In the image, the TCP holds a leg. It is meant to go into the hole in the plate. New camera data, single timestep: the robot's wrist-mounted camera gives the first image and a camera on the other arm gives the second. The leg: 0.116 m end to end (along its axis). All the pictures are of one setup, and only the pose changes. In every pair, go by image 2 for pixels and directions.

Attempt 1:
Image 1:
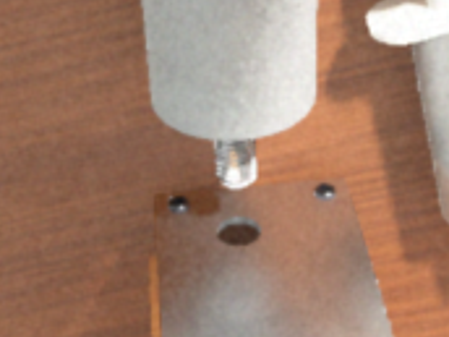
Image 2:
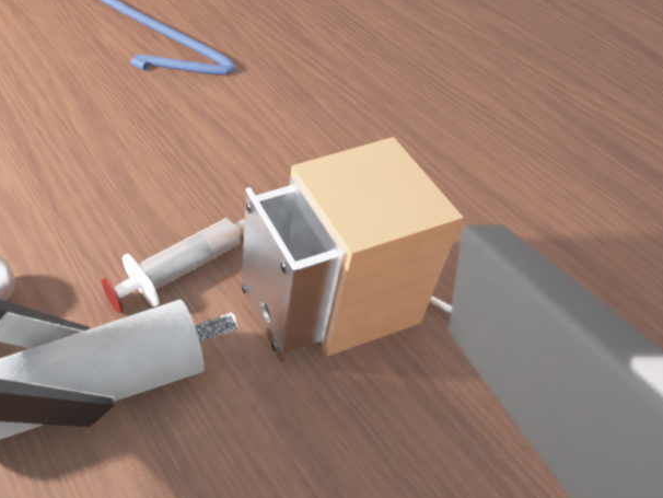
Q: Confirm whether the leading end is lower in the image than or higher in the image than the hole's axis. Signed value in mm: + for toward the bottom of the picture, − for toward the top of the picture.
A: 0.0
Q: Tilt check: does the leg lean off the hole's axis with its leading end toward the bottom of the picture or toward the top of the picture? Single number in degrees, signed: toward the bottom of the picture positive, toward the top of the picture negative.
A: 0.0
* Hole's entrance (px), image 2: (265, 310)
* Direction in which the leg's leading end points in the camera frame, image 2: [0.94, -0.27, 0.21]

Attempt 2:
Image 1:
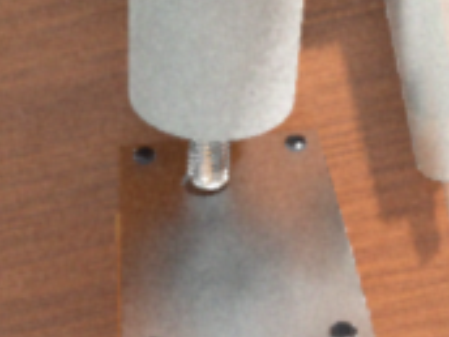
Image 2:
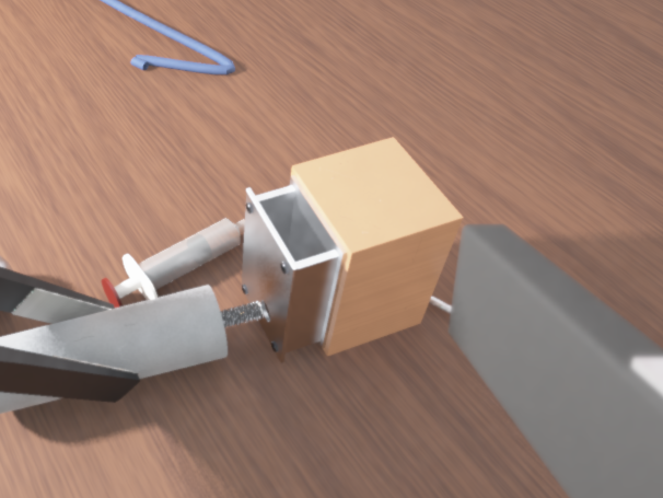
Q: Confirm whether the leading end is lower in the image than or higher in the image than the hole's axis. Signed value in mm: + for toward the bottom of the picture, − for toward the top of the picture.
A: -1.1
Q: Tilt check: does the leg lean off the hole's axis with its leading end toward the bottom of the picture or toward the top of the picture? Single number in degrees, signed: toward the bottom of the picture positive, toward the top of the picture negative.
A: +4.0
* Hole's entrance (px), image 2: (265, 310)
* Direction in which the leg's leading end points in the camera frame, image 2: [0.96, -0.21, 0.16]

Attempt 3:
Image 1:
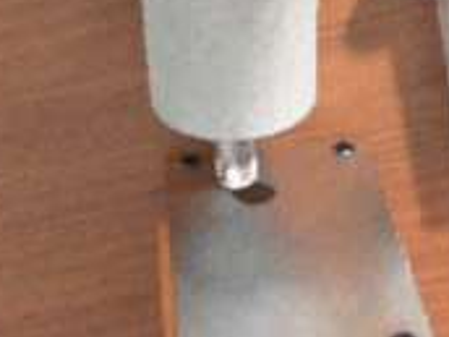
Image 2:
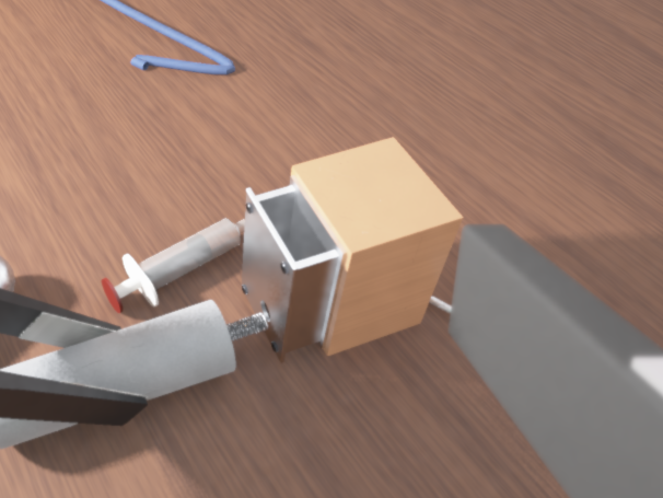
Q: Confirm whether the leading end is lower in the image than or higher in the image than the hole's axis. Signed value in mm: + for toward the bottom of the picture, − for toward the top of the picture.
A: +3.9
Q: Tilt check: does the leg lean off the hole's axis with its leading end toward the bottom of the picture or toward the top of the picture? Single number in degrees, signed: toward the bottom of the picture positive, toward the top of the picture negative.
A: 0.0
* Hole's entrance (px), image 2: (265, 310)
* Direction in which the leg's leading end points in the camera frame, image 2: [0.94, -0.27, 0.21]

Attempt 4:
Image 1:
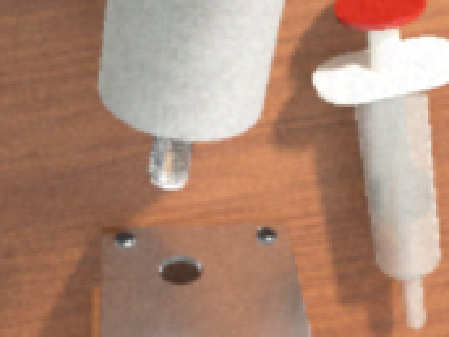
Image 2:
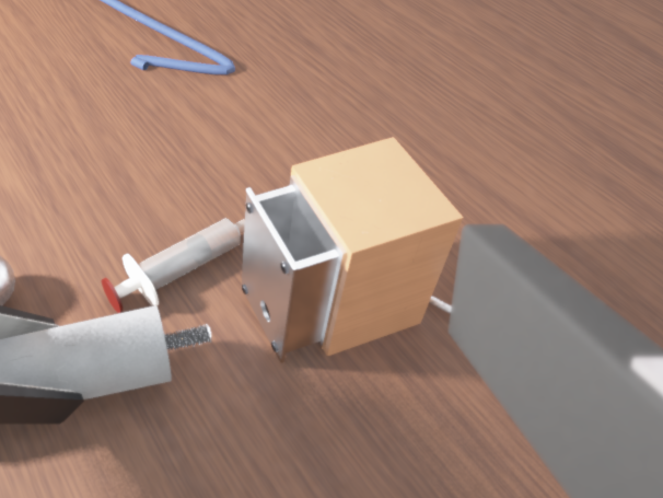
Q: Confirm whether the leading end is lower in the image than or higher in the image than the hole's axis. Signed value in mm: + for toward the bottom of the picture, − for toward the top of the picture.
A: +1.4
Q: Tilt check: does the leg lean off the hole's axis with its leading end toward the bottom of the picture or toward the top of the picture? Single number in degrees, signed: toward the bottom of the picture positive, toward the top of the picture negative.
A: +6.1
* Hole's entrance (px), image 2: (265, 310)
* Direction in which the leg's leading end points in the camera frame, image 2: [0.97, -0.18, 0.13]
